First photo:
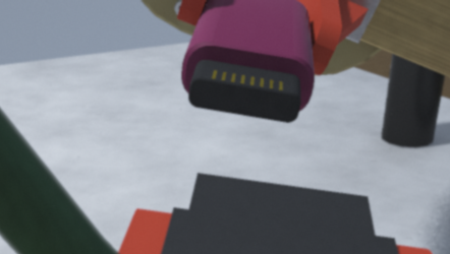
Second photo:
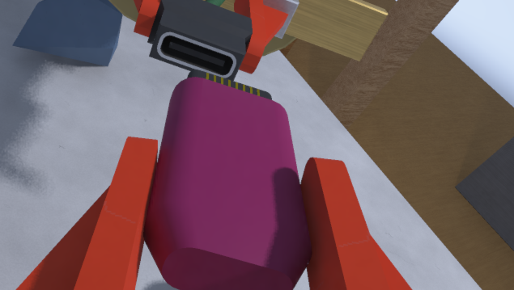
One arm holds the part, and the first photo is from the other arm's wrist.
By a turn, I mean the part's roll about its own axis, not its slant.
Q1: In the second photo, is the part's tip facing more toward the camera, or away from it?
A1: away

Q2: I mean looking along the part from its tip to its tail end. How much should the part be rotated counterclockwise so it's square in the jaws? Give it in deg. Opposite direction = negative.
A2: -12
